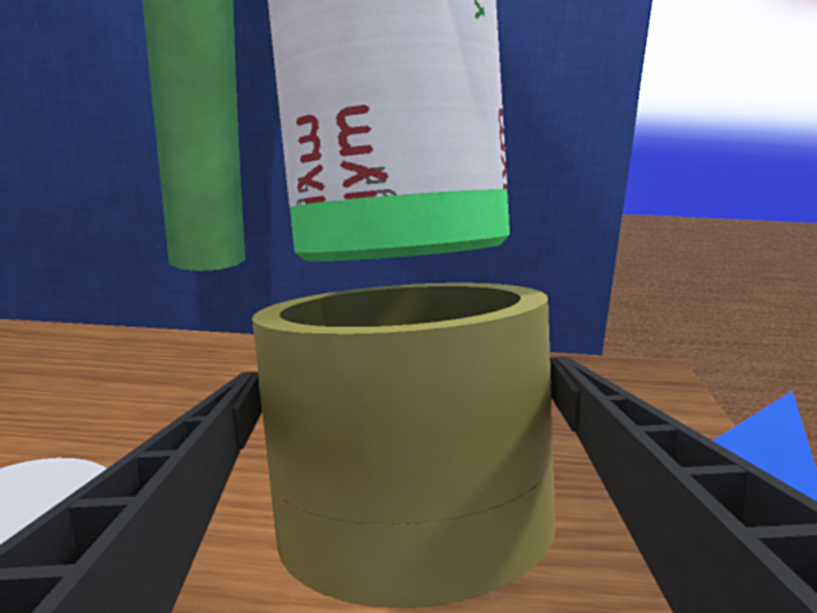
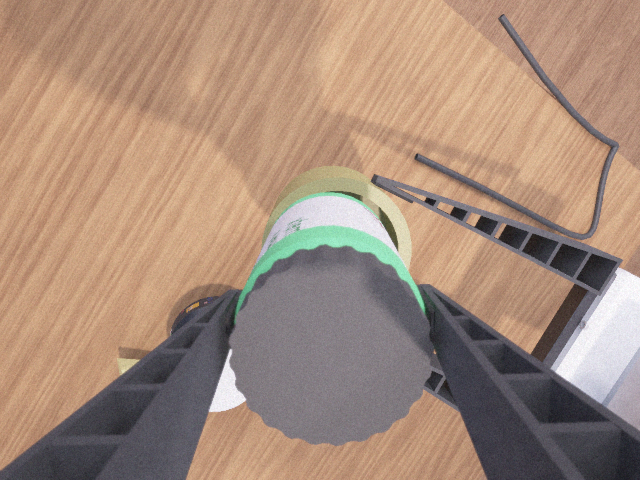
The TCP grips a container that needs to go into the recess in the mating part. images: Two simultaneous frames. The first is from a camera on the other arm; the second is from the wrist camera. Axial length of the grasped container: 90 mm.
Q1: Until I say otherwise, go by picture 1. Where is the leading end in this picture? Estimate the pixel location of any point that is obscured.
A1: (402, 251)
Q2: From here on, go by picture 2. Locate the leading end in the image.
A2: (328, 251)
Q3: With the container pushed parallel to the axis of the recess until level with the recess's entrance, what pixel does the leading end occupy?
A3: (327, 244)
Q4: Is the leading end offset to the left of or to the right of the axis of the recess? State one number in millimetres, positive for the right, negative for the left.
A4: -3.4
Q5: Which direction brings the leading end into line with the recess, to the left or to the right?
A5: Right
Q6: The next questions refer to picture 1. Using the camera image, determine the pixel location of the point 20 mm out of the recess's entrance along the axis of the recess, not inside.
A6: (394, 213)
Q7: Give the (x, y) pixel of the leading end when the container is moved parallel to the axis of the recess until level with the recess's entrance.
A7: (406, 299)
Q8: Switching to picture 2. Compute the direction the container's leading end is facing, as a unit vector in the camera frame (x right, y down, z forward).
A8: [0.00, -0.23, 0.97]
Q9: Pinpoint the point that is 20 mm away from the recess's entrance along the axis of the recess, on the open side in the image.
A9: (339, 266)
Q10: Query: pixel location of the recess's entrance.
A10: (336, 252)
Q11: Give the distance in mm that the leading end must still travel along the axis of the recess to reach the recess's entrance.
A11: 11.2 mm
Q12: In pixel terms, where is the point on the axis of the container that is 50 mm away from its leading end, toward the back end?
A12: (329, 294)
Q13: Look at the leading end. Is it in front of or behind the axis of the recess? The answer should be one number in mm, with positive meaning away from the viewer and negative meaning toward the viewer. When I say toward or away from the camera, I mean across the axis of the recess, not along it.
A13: -4.2
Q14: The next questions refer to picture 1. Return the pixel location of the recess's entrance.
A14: (400, 303)
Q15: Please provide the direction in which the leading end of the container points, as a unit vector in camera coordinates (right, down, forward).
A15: [0.08, 0.99, 0.13]
